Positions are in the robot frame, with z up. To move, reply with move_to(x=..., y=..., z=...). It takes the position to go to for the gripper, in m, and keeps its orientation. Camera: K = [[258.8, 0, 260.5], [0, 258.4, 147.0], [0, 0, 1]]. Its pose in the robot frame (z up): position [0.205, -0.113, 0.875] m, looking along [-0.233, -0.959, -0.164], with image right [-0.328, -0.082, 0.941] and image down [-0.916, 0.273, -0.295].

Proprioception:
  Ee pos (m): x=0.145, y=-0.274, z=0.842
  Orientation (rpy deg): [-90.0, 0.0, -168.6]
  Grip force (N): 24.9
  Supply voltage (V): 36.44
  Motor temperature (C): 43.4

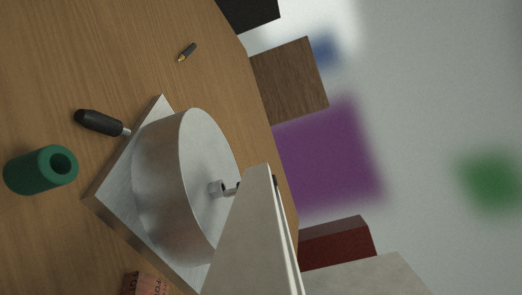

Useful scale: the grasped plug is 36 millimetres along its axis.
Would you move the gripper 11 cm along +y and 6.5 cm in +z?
move_to(x=0.145, y=-0.164, z=0.907)
